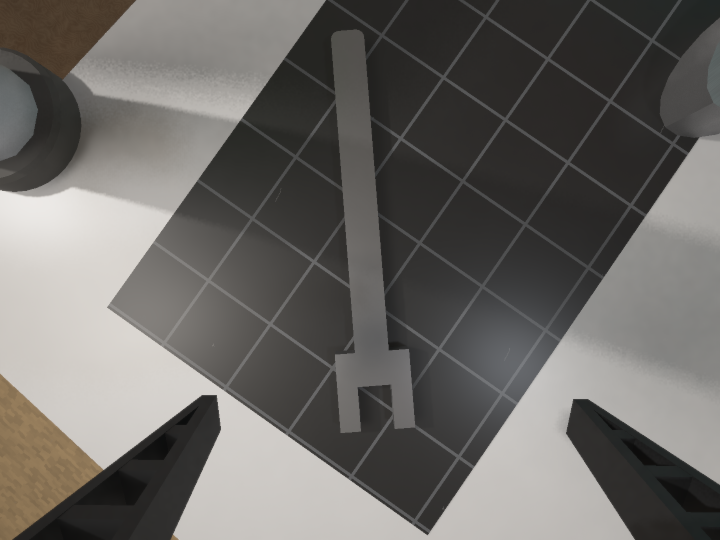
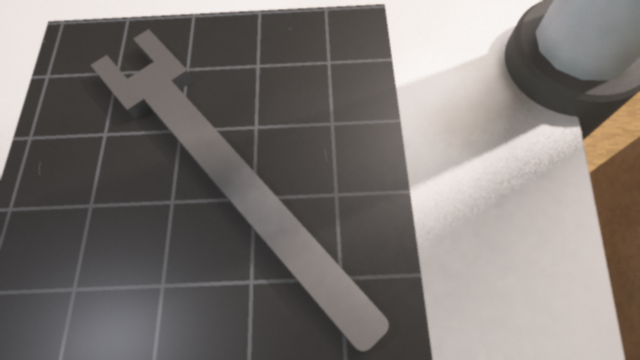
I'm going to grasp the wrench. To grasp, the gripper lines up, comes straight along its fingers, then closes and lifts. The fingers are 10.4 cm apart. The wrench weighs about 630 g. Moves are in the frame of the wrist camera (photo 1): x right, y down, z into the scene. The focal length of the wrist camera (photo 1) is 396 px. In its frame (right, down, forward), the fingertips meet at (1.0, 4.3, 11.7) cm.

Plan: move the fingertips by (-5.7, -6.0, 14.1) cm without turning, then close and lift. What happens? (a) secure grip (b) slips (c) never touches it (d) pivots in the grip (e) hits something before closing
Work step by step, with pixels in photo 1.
Open fingertips: (209, 242) and (368, 244)
Their height above the table: 0.9 cm
Way in: a finger hits the wrench at (368, 255).
Answer: e
